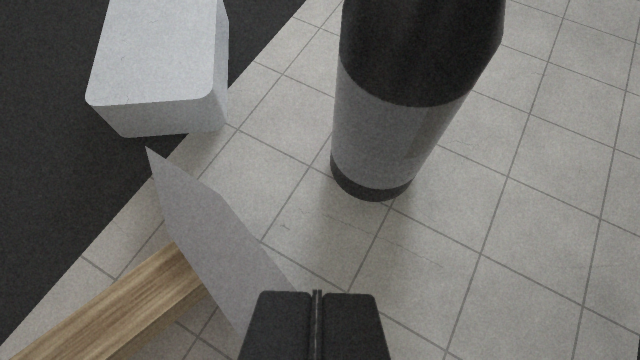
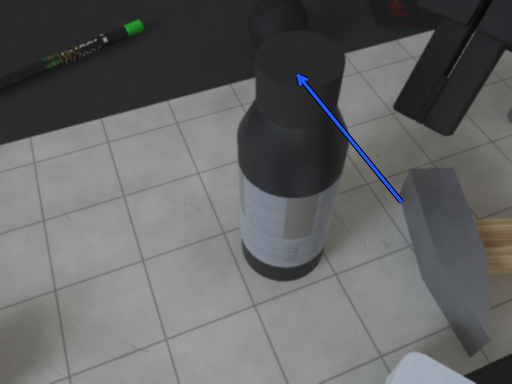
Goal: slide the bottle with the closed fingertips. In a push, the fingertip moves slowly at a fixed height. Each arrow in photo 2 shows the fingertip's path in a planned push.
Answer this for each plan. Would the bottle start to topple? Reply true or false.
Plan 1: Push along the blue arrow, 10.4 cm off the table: true
